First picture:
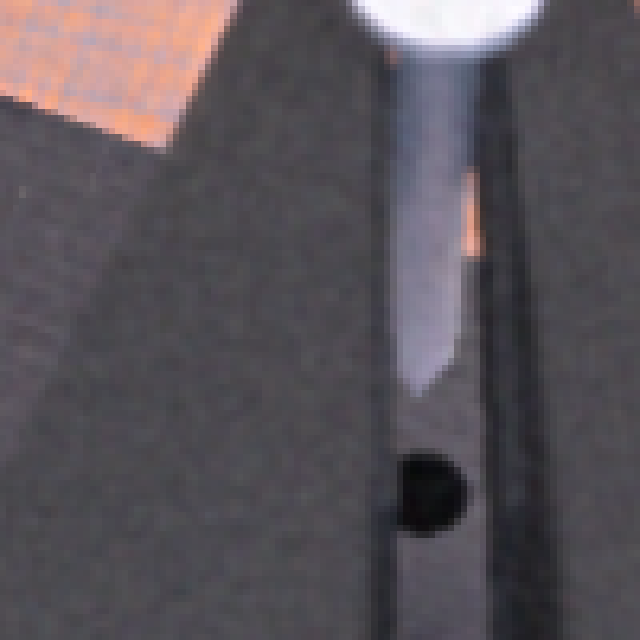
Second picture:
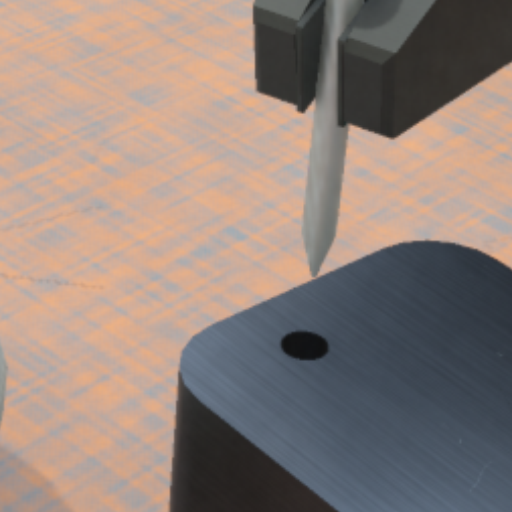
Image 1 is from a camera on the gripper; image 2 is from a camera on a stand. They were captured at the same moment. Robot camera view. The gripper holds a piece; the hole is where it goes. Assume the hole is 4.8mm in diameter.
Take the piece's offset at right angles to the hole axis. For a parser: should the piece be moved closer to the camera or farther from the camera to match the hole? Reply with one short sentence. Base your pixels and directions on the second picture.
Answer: It should be moved farther from the camera.
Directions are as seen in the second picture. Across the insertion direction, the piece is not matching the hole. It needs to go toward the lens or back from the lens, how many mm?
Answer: Back from the lens, 1.3 mm.
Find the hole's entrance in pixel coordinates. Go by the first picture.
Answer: (422, 493)
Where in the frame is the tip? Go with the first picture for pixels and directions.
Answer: (415, 390)
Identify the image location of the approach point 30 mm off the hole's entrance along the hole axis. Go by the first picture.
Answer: (448, 183)
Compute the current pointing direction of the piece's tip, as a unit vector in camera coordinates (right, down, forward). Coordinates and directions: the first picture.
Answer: [-0.02, 0.58, 0.81]
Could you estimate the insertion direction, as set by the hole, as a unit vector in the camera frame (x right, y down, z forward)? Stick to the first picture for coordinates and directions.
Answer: [-0.02, 0.58, 0.81]
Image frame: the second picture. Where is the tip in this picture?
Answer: (313, 275)
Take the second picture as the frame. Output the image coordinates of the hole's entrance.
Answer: (304, 345)
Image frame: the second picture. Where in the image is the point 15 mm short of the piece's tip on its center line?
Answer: (329, 140)
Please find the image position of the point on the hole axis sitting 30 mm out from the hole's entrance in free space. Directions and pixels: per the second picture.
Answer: (334, 78)
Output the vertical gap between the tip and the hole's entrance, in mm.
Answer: 9.2
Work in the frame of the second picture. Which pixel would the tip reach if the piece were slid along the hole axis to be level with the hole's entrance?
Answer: (305, 353)
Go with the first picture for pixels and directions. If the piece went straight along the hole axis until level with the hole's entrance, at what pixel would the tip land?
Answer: (409, 472)
